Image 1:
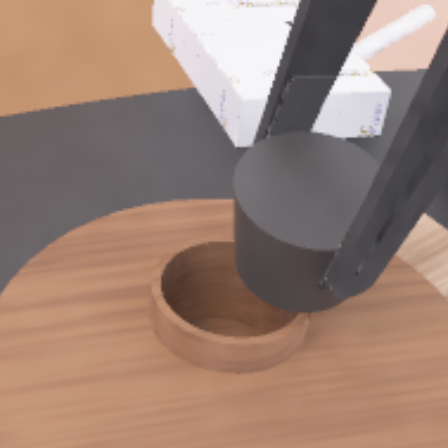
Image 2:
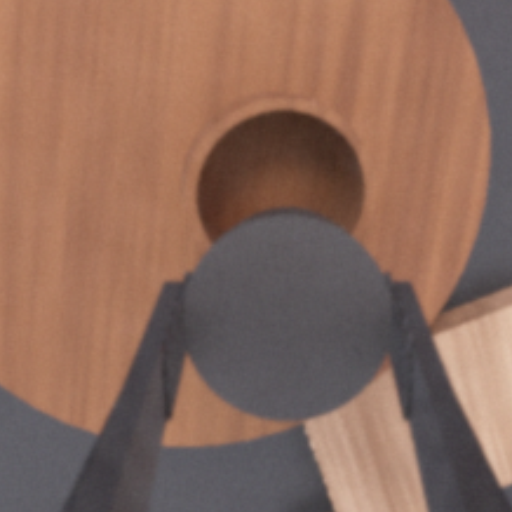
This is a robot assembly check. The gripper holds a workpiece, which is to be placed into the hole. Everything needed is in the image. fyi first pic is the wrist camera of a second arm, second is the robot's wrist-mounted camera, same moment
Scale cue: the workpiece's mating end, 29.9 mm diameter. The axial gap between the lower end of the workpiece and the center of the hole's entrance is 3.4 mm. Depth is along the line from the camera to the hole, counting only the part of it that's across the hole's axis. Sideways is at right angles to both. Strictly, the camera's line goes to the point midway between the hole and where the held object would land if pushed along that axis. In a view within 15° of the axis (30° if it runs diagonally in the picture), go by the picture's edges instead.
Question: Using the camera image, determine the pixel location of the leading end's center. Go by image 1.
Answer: [298, 260]

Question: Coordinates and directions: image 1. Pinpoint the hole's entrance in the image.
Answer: [232, 286]

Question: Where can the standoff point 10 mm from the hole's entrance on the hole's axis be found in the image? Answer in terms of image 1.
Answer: [238, 251]

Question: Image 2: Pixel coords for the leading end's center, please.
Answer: [287, 282]

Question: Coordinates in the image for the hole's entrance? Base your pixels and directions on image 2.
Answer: [282, 194]

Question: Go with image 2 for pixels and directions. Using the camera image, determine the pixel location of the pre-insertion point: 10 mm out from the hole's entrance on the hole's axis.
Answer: [292, 208]

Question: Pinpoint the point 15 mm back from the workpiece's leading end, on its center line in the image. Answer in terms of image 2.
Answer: [287, 304]

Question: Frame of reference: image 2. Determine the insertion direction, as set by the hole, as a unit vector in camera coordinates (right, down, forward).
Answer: [-0.18, -0.23, 0.96]

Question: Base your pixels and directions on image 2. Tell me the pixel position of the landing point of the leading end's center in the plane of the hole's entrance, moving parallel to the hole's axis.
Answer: [284, 276]

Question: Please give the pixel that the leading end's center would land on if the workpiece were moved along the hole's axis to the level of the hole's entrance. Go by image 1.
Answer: [295, 272]

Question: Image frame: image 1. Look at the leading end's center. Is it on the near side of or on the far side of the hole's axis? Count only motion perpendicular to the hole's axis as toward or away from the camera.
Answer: Far side

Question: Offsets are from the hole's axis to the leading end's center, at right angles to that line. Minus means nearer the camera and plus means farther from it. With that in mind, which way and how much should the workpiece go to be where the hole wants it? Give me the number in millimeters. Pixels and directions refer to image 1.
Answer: -8.6 mm

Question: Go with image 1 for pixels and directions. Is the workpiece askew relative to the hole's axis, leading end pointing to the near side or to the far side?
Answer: Far side

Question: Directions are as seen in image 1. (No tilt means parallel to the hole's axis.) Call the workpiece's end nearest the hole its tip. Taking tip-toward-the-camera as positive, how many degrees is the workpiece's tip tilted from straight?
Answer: -11.9 degrees
